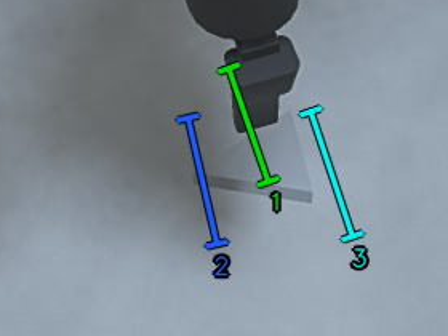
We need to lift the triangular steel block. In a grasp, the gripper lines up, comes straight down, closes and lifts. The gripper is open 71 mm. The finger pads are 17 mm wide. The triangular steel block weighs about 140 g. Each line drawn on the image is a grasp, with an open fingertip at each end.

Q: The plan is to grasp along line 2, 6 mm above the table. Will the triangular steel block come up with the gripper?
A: Yes
